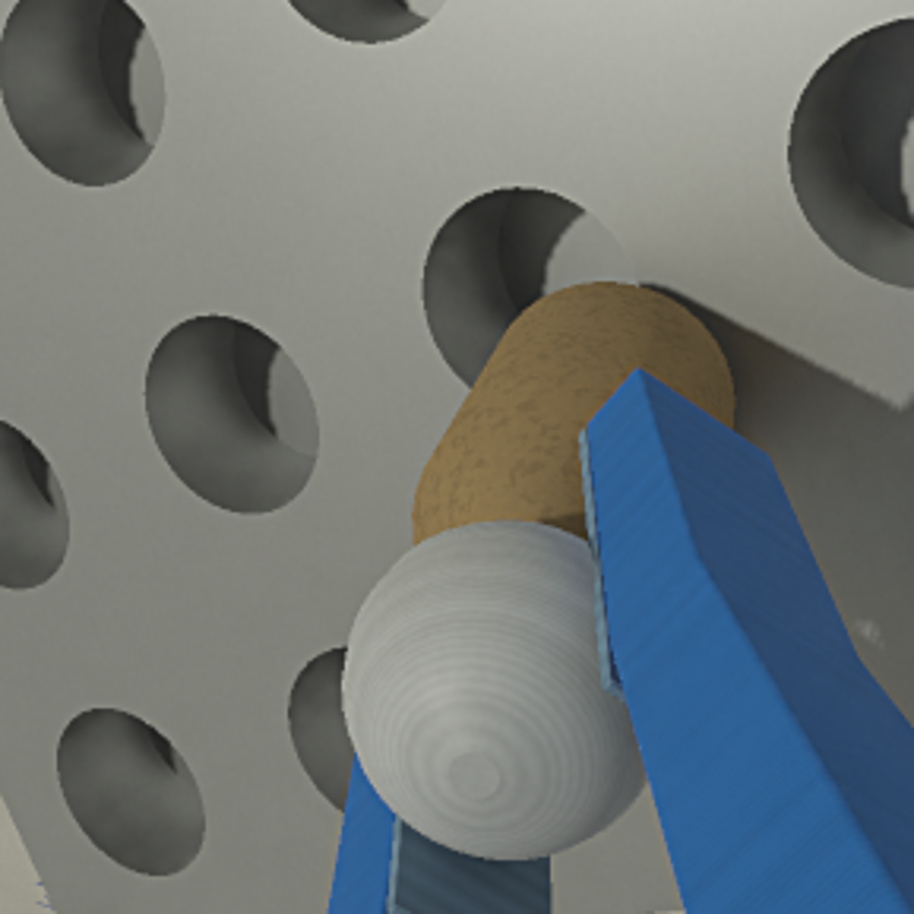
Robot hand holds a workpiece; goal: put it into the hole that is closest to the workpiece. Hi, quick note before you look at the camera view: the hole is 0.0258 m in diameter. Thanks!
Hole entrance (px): [528, 304]
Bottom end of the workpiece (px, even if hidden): [609, 398]
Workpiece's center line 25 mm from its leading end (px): [575, 493]
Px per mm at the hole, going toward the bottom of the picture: 8.8
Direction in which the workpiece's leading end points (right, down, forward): [0.26, -0.27, 0.93]
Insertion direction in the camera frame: [0.49, -0.26, 0.83]
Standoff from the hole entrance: 4.4 mm
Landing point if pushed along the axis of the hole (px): [624, 385]
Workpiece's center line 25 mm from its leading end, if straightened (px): [507, 486]
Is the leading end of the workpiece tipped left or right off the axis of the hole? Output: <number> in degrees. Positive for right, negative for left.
-14
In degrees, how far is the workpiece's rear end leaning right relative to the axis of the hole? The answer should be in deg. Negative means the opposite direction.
14
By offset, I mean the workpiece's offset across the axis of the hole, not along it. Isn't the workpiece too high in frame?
No
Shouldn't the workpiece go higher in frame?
Yes
